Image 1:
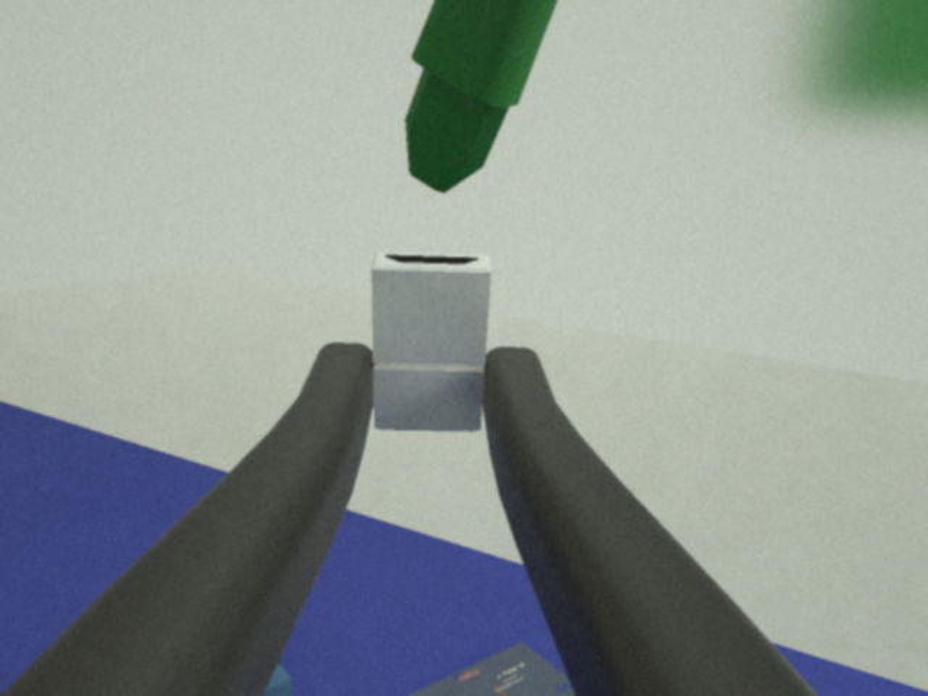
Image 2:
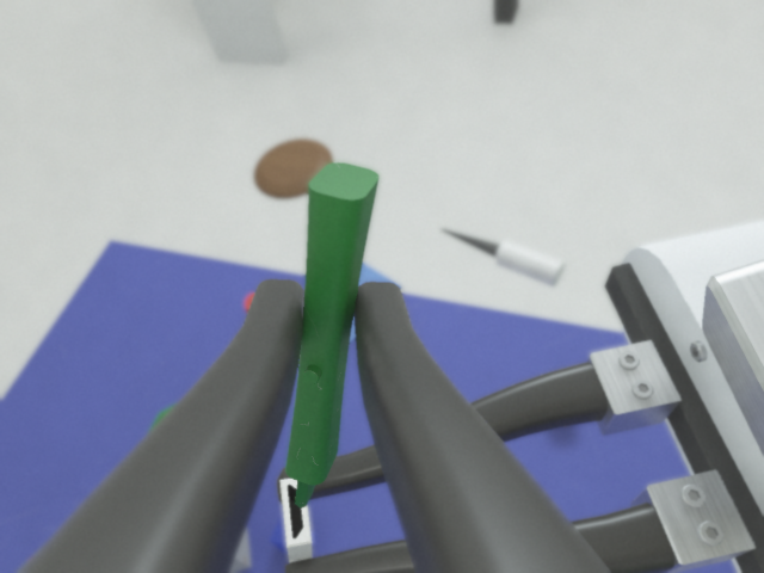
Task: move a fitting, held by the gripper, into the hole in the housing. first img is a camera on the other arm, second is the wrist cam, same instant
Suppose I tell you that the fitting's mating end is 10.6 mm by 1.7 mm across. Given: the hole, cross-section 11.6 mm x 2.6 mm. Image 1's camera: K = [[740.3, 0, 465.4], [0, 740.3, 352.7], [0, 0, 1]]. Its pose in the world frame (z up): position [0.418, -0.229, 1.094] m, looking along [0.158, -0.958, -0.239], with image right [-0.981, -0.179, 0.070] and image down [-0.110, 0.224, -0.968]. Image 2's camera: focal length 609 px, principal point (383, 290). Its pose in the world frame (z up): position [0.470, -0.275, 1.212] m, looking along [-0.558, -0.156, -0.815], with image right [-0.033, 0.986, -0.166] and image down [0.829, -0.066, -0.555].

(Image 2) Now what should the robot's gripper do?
Tilt the fitting's back end 6° left and 20° towards the camera, pivoting on its tip. Turn it 29° counterclockwise, as seen from its back end. Shift the fitting 2.6 mm left and 0.9 mm away from the camera. Then guide it straight in.
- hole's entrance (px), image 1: (431, 259)
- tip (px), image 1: (424, 182)
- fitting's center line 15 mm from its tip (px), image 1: (476, 52)
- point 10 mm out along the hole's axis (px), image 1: (433, 178)
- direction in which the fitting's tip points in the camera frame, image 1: [-0.38, 0.75, 0.54]
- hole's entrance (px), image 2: (295, 510)
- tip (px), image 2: (307, 498)
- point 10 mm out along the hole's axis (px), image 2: (294, 496)
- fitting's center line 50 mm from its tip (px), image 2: (331, 296)
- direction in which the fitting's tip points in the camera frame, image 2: [-0.14, 0.82, 0.56]
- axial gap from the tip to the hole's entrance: 10.2 mm
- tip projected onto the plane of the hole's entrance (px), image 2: (308, 512)
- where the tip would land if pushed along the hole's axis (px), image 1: (423, 267)

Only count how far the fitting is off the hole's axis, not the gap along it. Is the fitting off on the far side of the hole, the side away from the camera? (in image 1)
No

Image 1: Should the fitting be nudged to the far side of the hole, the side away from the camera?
Yes
